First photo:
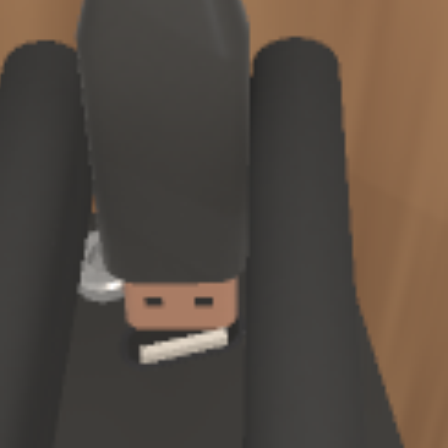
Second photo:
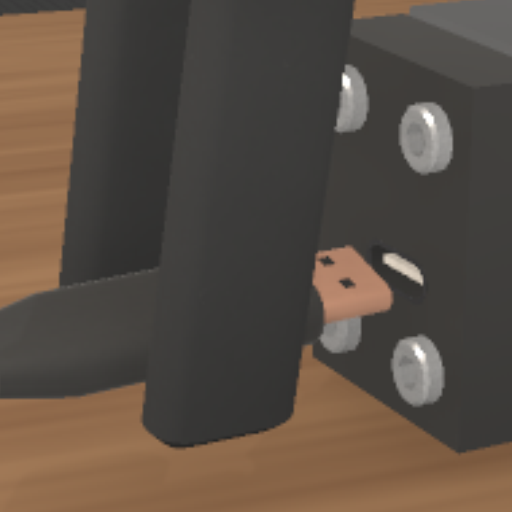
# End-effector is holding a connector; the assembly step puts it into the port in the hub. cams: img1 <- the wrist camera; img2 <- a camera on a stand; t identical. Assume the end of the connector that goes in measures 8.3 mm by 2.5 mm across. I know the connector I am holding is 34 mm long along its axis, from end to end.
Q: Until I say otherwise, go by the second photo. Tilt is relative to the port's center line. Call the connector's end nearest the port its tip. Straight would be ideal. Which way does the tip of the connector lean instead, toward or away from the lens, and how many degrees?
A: Toward the lens, 2.6°
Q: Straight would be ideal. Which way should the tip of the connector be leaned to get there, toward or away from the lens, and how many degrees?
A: Away from the lens, 2.6°
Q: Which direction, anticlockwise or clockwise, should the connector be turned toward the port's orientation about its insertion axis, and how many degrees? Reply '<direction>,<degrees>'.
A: anticlockwise,12.5
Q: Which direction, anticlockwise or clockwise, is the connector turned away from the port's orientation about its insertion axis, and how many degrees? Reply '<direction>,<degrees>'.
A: clockwise,12.5
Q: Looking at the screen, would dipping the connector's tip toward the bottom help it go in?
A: Yes
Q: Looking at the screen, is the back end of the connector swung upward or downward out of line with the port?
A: downward
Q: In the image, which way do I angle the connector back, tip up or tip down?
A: Tip down
